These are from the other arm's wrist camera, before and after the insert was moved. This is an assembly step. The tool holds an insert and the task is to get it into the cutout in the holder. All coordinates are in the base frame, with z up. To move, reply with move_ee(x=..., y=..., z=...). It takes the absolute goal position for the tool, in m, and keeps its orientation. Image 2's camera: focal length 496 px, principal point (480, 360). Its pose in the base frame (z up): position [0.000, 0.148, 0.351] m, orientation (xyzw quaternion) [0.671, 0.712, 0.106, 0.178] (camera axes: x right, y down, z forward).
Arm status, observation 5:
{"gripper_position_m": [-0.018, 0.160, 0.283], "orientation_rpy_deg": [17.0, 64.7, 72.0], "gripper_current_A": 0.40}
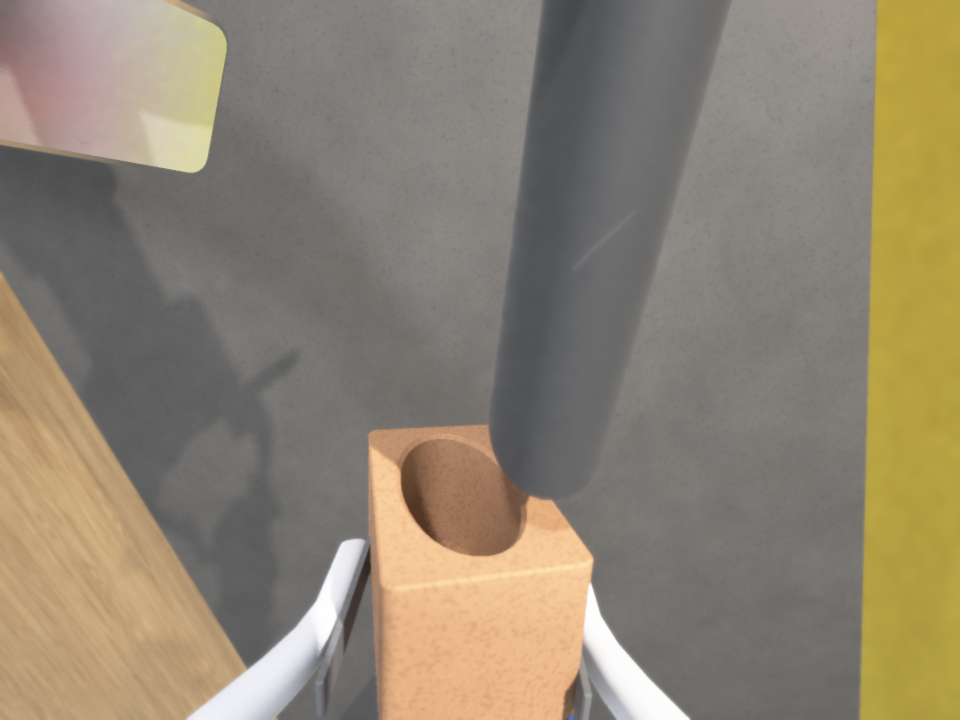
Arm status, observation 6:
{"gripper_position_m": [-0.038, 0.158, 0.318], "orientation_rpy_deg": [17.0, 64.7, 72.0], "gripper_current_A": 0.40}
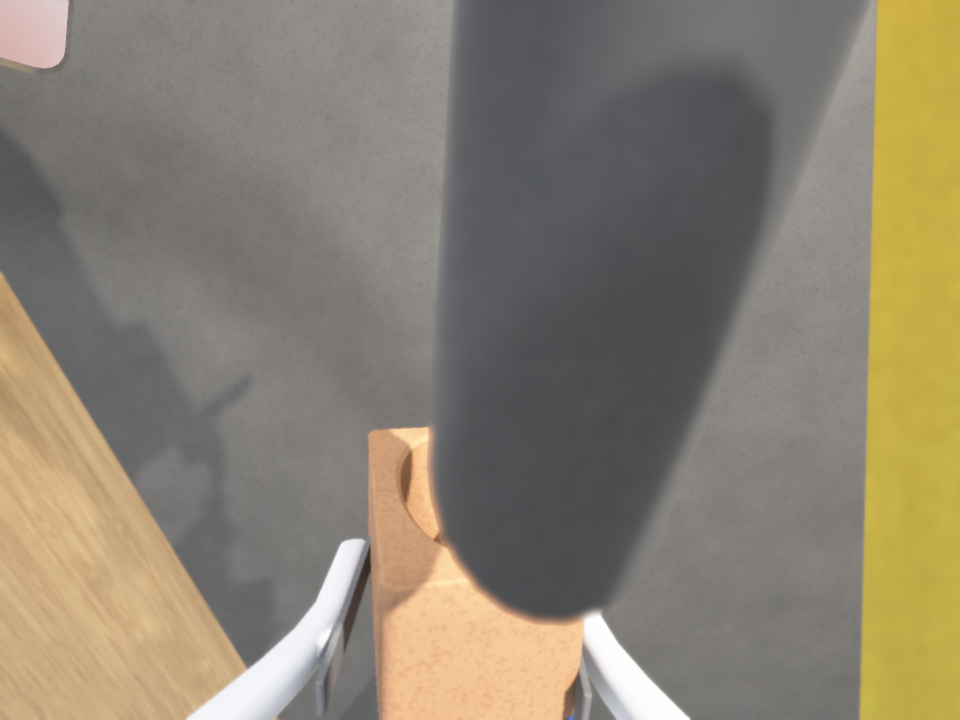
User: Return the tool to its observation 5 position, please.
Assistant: move_ee(x=-0.018, y=0.160, z=0.283)
